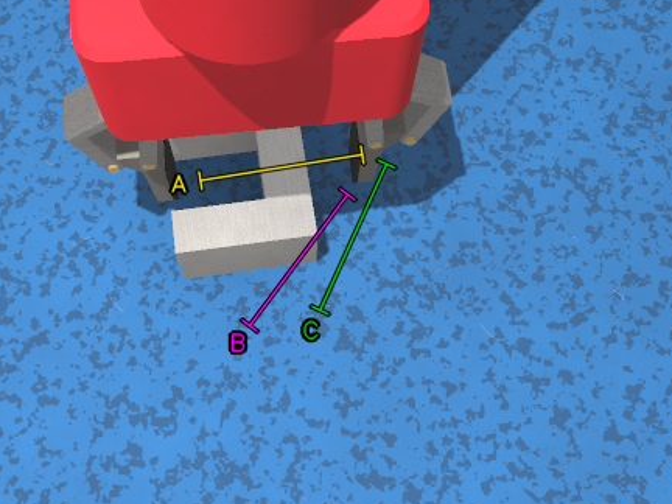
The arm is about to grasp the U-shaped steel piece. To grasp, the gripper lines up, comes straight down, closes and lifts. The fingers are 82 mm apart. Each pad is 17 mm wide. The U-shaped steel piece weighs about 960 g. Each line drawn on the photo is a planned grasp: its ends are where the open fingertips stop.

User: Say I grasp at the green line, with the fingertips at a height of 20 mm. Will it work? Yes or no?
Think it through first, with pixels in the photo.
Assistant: Open fingertips: (320, 310) and (386, 164)
Way in: clear.
Between the pads: nothing. They close 5 mm to the side of it.
Answer: No
